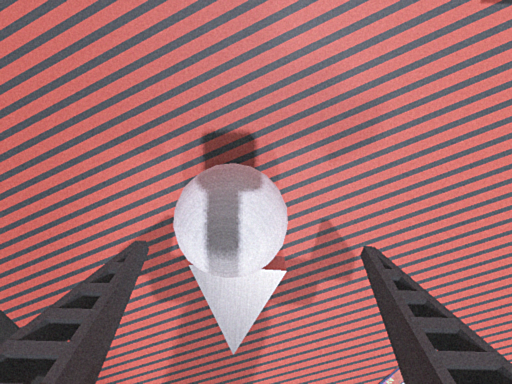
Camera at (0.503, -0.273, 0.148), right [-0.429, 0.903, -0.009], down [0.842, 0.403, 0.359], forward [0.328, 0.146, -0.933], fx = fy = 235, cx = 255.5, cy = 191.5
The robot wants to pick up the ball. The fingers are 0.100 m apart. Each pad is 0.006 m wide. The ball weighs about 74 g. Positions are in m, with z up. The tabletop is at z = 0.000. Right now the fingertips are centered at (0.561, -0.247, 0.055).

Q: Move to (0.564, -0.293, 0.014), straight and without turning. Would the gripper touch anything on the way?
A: Yes.

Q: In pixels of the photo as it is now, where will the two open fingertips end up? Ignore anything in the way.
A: (102, 180) and (267, 184)
